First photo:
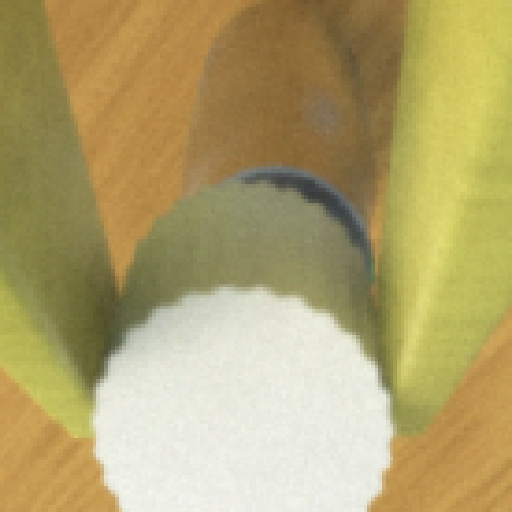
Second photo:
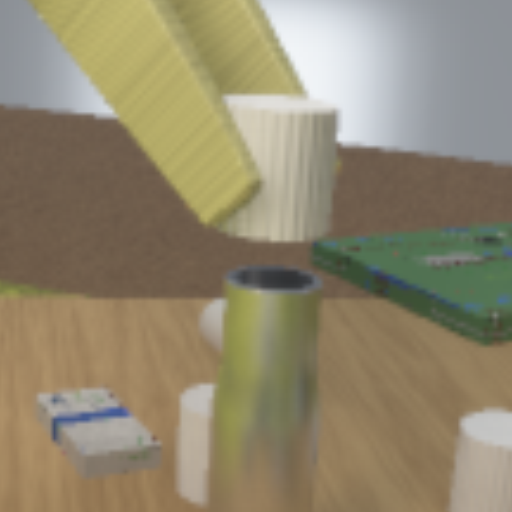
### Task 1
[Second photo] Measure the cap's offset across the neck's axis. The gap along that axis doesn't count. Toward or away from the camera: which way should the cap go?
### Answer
Away from the camera

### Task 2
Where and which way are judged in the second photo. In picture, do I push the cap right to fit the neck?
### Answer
Yes
